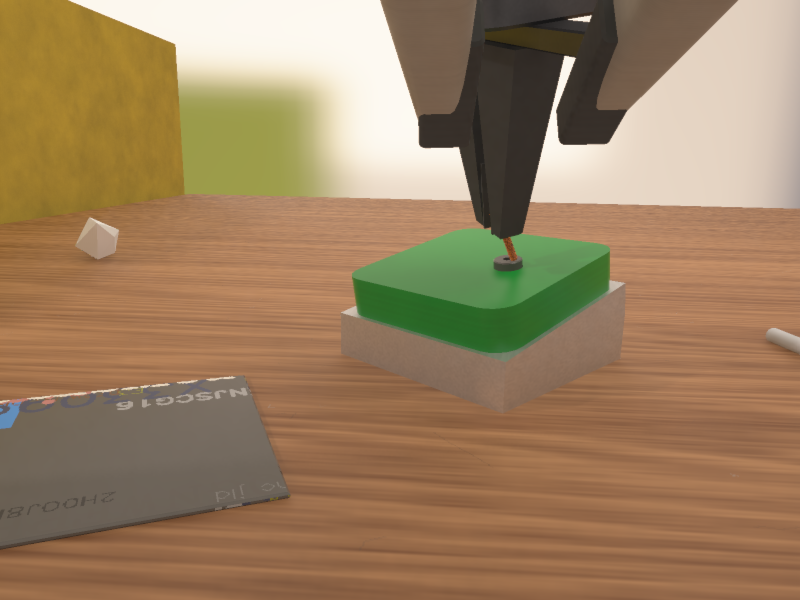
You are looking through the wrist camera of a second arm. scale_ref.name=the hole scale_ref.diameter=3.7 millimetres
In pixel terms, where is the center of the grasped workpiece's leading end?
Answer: (513, 258)
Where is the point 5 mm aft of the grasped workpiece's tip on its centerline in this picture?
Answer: (510, 248)
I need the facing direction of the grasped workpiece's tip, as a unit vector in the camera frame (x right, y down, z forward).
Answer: [0.38, 0.76, 0.53]
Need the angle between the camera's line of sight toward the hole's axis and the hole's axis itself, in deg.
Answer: 72
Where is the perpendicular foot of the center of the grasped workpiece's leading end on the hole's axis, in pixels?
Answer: (507, 257)
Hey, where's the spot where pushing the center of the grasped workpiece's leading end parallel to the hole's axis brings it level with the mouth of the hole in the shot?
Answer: (513, 260)
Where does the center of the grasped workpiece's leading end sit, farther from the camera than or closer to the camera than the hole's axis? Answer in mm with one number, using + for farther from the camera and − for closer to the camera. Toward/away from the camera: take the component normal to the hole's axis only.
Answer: -3
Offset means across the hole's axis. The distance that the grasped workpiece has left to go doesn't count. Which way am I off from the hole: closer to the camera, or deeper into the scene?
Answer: Closer to the camera.
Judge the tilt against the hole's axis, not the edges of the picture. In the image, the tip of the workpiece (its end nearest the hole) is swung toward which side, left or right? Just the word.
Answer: right
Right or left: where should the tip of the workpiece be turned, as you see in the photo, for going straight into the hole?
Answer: left
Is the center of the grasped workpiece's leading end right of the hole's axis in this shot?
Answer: yes
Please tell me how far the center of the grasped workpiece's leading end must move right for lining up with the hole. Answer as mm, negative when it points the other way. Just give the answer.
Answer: -2
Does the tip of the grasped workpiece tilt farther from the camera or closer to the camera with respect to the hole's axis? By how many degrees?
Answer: Can't tell exactly from this view: probably between 5° closer and 26° farther. I'd look again from closer, or from another side.
